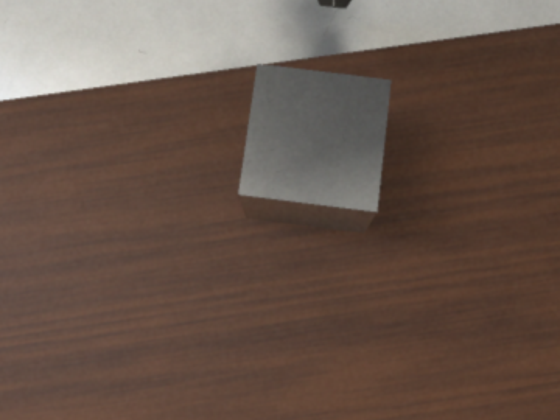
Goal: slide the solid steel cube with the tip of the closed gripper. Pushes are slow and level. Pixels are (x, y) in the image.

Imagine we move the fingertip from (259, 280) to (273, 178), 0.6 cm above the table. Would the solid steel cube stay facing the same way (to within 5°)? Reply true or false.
false
